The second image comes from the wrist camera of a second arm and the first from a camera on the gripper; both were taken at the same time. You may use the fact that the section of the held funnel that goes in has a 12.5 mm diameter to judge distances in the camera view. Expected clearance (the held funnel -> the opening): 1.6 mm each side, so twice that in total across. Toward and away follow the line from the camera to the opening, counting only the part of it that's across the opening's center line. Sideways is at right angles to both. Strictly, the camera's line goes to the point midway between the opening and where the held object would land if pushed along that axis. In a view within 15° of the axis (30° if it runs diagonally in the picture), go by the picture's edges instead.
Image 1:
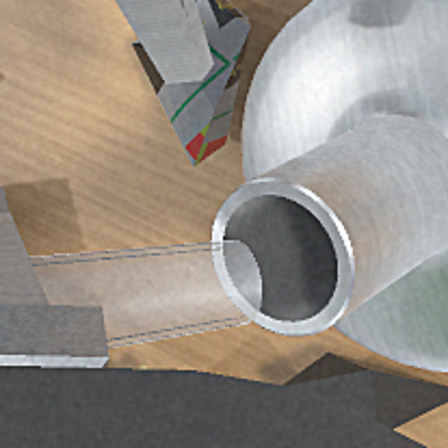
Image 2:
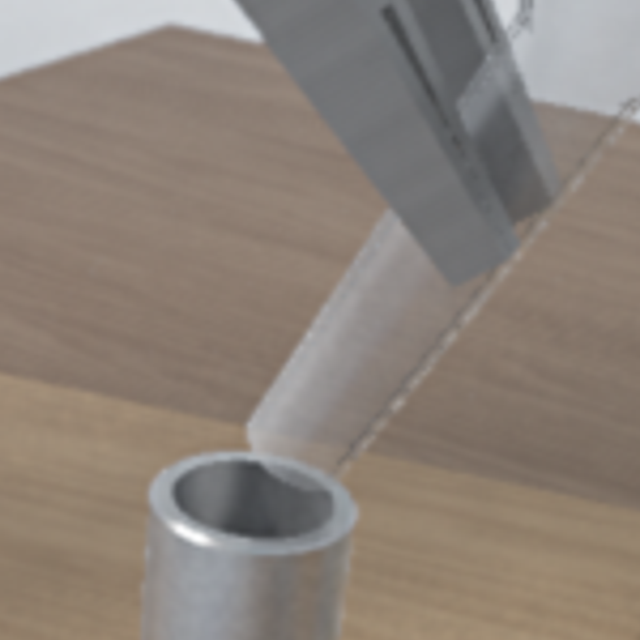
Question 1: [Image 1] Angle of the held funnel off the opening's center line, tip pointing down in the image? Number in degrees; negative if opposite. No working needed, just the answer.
19
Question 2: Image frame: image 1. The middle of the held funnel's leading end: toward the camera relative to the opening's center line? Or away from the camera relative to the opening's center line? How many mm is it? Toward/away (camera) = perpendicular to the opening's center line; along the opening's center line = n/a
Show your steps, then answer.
Image 1: tip at (238, 282), opening at (278, 258)
Image 2: tip at (294, 451), opening at (254, 498)
Let g be the gap along the axis, d the offset away from image 1's camera, and s the offset downward in image 1
s ≈ -0.1 mm
In image 1 it looks 5.6 mm out along the axis: 0.57 g + 0.82 d = 5.6
In image 2 it looks 4.8 mm out along the axis: 0.88 g + 0.19 d + 0.44 s = 4.8
Solving: g = 4.7 mm, d = 3.5 mm
Answer: 3.5 mm away
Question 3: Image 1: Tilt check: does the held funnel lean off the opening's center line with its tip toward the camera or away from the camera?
toward
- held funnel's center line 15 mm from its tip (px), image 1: (128, 296)
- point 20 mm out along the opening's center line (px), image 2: (273, 303)
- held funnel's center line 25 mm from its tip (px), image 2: (433, 261)
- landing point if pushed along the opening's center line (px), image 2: (289, 495)
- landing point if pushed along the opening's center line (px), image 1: (258, 270)
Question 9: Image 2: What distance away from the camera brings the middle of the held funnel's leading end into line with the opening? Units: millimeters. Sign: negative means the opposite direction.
-1.4
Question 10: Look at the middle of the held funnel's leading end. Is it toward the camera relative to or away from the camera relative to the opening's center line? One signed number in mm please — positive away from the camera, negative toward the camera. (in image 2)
1.4
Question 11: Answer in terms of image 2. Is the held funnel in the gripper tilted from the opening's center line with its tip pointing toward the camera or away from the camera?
away
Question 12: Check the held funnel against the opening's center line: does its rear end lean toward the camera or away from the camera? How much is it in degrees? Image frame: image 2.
11° toward
